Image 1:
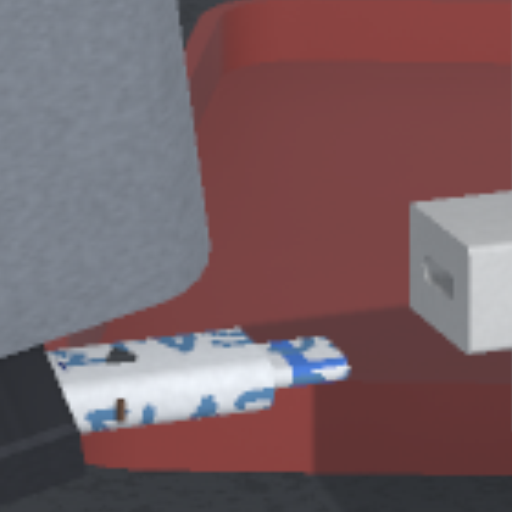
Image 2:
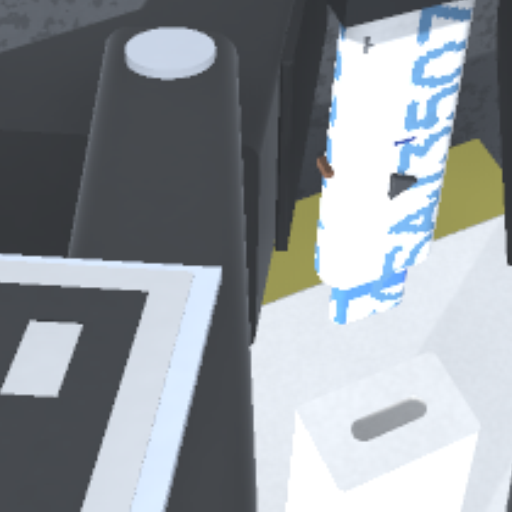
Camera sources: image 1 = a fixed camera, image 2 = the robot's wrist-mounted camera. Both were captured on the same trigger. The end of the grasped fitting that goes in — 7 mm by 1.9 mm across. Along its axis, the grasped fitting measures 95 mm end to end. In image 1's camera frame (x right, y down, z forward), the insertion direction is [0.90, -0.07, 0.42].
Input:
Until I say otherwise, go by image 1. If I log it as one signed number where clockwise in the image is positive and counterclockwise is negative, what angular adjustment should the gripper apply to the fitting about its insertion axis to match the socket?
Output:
-3°

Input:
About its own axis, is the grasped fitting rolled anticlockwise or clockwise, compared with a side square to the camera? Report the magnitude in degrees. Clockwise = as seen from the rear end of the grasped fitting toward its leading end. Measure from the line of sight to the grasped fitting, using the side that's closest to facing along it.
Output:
22° clockwise

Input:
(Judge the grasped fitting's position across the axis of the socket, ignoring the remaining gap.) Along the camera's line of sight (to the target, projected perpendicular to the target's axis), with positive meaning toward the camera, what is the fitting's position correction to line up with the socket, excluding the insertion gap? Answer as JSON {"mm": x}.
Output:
{"mm": 1}

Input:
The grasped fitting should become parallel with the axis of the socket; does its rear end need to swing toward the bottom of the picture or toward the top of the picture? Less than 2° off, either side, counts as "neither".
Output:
neither

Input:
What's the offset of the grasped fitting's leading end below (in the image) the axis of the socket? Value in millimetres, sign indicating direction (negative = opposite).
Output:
5

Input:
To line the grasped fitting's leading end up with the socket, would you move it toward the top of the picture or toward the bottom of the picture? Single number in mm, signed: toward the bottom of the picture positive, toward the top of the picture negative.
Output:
-5
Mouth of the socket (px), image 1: [438, 277]
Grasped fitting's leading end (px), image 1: [335, 357]
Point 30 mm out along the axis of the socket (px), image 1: [91, 320]
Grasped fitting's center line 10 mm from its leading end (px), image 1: [219, 372]
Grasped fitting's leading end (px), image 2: [365, 307]
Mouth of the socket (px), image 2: [389, 418]
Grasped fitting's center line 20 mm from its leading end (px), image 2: [388, 150]
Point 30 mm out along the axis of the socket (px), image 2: [427, 191]
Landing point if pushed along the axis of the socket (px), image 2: [356, 370]
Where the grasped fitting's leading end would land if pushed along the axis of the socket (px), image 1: [440, 344]
